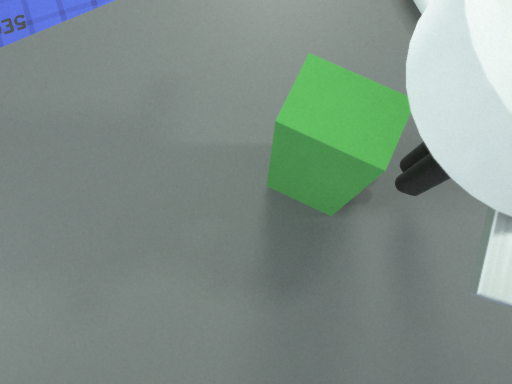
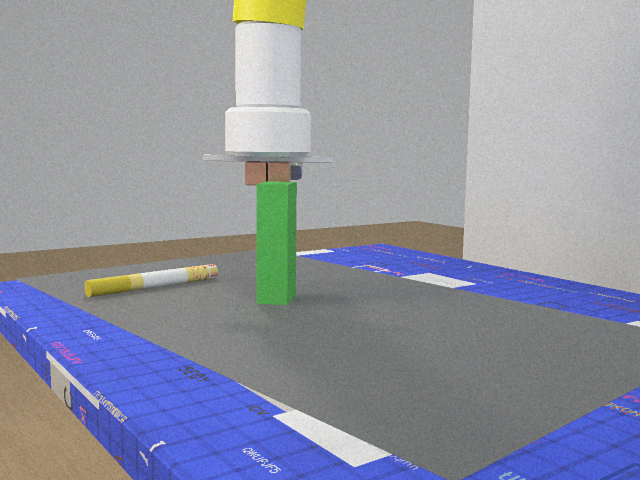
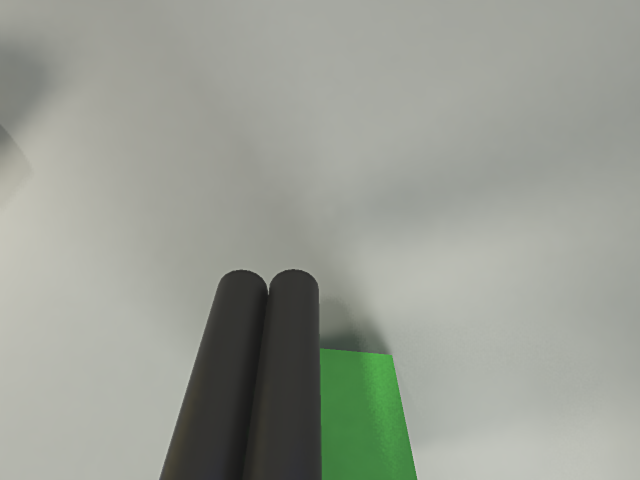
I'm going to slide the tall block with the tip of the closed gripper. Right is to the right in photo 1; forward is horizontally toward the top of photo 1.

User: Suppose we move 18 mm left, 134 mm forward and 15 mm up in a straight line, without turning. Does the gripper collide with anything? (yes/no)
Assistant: no
